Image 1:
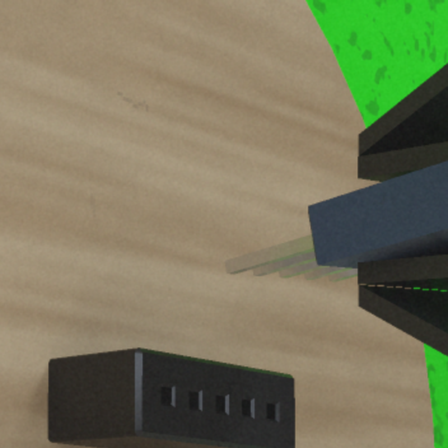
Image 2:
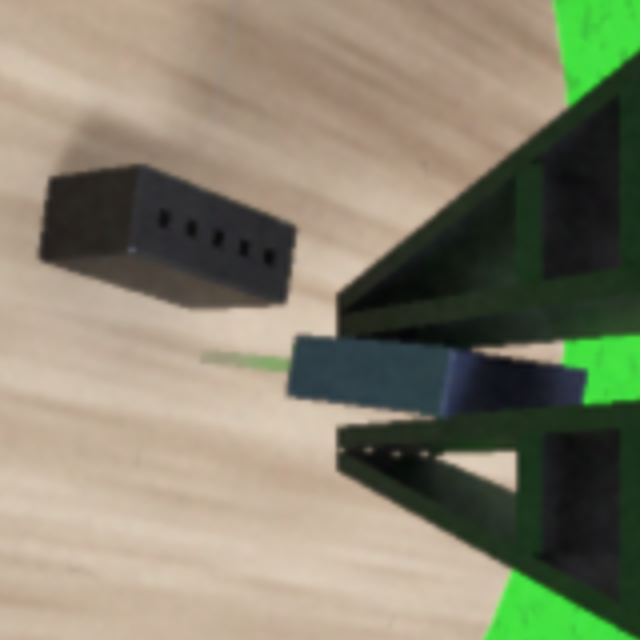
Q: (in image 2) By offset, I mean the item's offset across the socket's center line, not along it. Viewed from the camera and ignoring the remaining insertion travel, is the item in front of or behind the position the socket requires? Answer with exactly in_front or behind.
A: in_front
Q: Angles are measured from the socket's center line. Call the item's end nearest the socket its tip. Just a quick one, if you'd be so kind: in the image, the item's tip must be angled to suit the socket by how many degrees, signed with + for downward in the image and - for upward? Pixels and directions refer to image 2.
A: +6°
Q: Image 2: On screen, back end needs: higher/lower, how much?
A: Higher, 6°
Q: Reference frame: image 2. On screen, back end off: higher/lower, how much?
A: Lower, 6°
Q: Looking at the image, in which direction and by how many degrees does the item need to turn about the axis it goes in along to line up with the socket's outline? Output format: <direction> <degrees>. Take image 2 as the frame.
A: clockwise 6
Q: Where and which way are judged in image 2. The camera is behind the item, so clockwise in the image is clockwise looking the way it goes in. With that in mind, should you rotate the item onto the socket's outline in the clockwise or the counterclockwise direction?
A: Rotate it in the clockwise direction.
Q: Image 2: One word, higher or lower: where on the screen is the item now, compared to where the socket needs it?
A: lower
